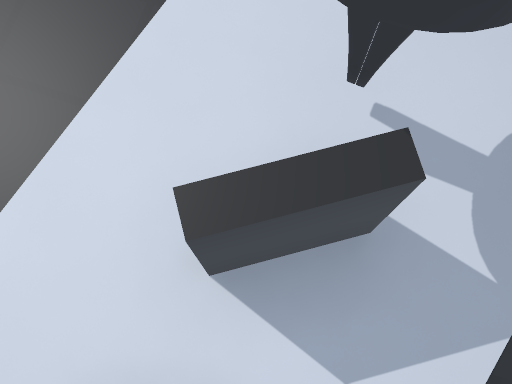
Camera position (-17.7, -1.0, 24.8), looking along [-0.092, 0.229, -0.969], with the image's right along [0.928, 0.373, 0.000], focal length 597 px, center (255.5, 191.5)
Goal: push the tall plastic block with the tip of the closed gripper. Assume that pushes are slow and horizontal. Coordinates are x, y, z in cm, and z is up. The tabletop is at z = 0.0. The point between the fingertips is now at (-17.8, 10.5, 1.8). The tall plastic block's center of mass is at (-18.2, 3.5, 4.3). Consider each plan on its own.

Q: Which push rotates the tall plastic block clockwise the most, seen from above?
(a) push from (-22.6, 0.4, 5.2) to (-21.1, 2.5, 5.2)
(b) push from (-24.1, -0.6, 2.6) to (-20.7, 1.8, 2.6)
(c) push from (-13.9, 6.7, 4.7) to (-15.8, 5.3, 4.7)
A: (a)

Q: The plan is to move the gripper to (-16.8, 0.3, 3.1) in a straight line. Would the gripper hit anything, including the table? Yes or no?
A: Yes
